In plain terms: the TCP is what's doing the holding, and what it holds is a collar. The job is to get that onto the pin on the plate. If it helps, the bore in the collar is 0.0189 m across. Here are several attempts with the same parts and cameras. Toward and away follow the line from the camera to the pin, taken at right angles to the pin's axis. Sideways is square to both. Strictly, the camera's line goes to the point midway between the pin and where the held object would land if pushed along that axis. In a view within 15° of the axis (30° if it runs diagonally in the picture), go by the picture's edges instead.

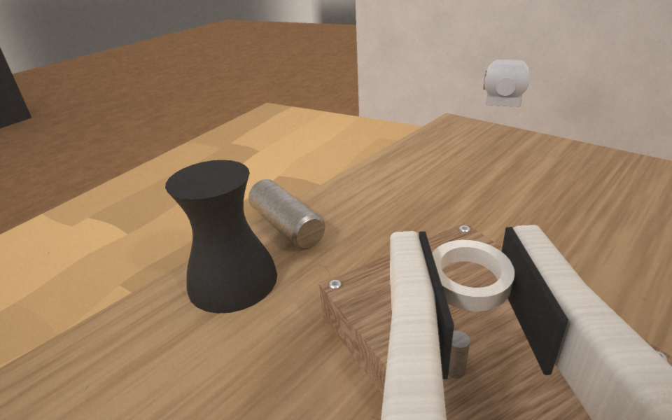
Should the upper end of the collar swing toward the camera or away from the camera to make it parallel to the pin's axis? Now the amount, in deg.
Away, 3°

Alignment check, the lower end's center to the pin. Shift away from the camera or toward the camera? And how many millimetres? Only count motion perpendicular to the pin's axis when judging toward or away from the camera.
Toward, 5.6 mm
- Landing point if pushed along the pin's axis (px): [462, 327]

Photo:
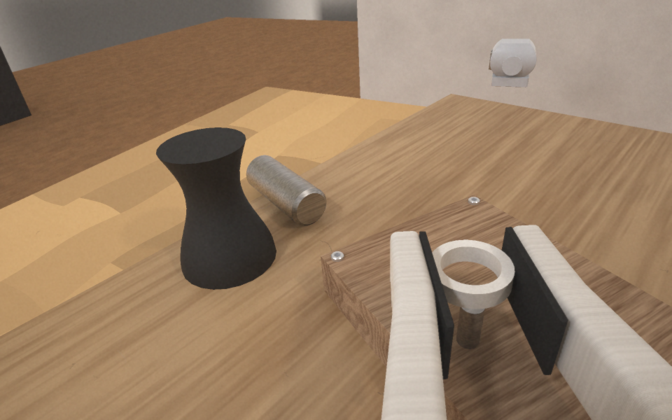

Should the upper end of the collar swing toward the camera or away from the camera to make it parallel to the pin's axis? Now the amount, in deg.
Away, 1°

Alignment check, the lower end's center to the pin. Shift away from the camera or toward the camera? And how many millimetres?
Toward, 7.5 mm
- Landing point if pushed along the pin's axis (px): [467, 288]

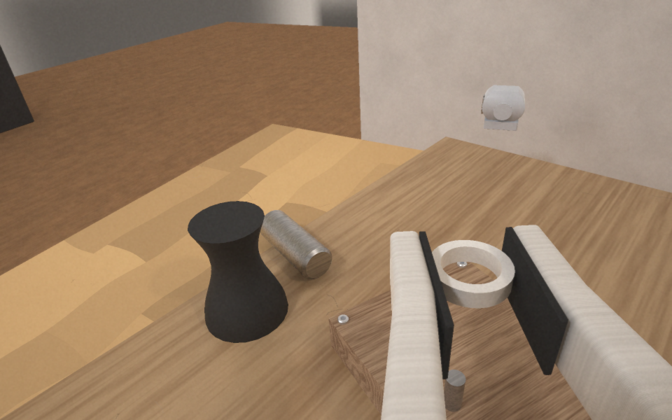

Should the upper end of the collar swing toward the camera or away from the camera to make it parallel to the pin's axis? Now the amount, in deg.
0°

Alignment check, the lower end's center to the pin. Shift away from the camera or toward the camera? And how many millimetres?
0.0 mm
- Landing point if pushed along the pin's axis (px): [455, 377]

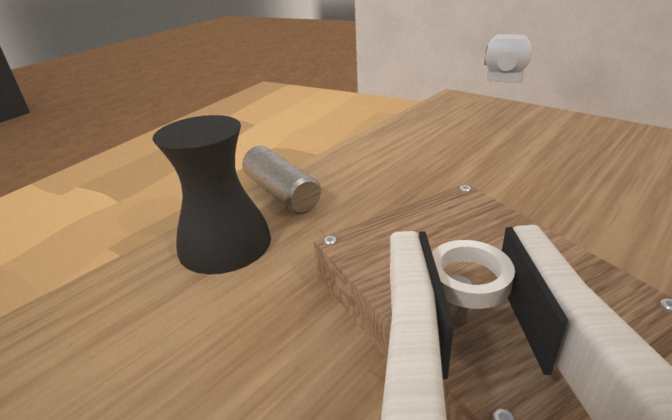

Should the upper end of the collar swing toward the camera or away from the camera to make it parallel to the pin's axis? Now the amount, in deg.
0°

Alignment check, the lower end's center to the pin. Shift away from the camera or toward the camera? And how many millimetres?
Toward, 2.1 mm
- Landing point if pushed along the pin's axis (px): [468, 280]

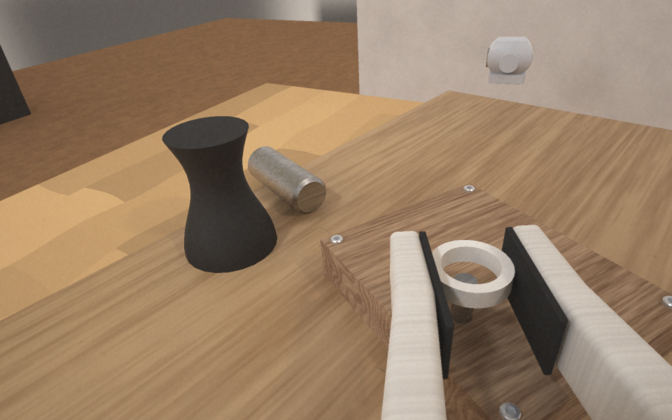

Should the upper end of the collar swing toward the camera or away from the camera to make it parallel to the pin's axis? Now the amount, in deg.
0°

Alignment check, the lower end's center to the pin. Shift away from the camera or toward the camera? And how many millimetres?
Away, 1.4 mm
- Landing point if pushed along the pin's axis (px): [468, 283]

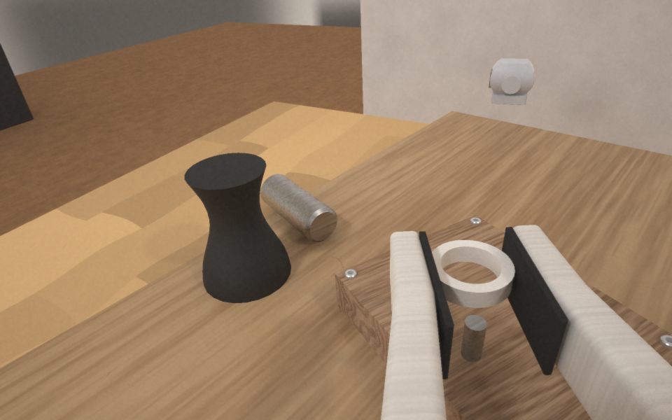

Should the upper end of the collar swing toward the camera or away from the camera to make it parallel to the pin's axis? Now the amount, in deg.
0°

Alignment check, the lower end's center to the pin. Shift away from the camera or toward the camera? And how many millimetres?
Away, 2.8 mm
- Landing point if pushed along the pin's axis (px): [462, 325]

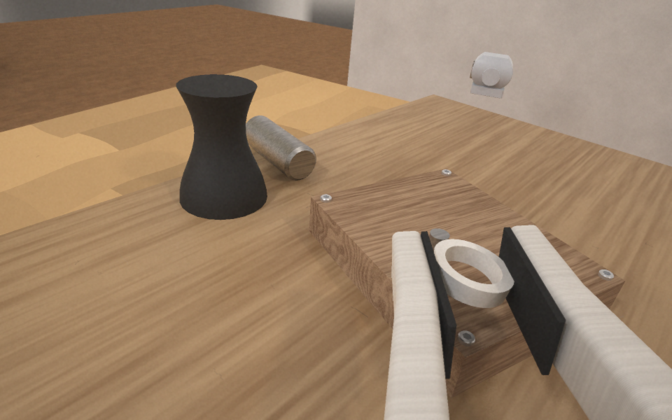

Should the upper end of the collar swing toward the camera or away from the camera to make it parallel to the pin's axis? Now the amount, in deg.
Toward, 4°

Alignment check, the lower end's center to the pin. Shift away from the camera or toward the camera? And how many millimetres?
Away, 26.1 mm
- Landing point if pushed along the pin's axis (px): [464, 284]

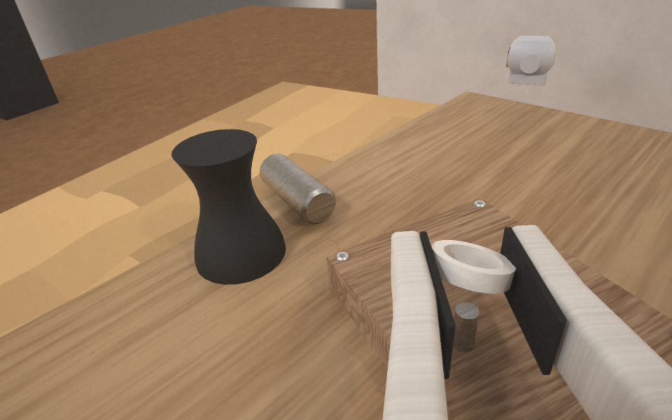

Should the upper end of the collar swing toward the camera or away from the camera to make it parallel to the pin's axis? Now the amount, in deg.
Toward, 21°

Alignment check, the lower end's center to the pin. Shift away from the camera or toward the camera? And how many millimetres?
Toward, 4.5 mm
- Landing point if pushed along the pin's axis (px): [464, 300]
